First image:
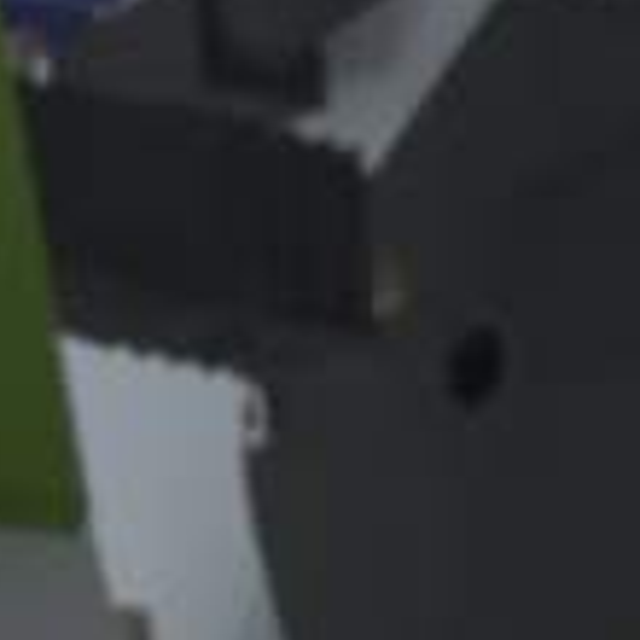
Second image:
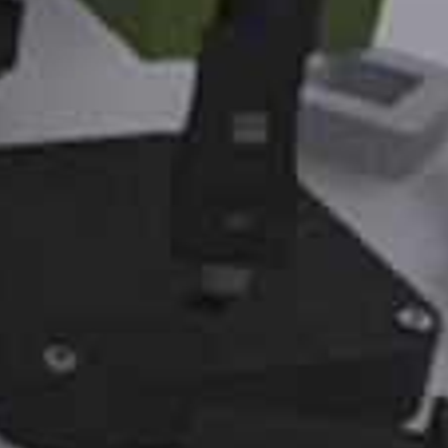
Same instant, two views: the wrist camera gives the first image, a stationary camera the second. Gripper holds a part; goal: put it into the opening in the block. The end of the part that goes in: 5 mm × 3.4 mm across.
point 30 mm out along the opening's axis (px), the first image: (6,283)
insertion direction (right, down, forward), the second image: [-0.04, 0.84, 0.53]
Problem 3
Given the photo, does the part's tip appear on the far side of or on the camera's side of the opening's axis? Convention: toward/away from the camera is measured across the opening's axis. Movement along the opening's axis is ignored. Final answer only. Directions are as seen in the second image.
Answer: camera's side
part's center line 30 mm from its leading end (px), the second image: (249,59)
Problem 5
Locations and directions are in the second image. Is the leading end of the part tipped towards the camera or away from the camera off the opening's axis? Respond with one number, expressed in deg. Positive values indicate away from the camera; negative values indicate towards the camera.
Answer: +3
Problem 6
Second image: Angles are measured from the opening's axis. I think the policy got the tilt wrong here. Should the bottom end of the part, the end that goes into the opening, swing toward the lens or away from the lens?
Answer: toward
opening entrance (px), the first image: (473,363)
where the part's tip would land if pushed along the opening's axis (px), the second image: (217,319)
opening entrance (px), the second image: (204,302)
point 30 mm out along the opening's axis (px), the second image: (247,79)
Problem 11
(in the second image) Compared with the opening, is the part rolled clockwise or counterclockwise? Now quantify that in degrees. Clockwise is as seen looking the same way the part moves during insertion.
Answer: clockwise, 24 deg
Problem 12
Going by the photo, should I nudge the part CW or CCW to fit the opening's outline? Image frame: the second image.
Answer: Nudge it 24° CCW.
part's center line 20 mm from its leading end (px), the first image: (91,215)
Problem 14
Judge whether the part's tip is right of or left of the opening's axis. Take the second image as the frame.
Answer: right
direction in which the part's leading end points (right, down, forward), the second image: [0.04, 0.83, 0.55]
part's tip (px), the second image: (224,285)
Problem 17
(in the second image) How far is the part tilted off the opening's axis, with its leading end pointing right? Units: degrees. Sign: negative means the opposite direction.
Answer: +4
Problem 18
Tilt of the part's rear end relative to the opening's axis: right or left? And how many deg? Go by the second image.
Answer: left, 4 deg
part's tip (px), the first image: (381,286)
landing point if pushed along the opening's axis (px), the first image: (450,298)
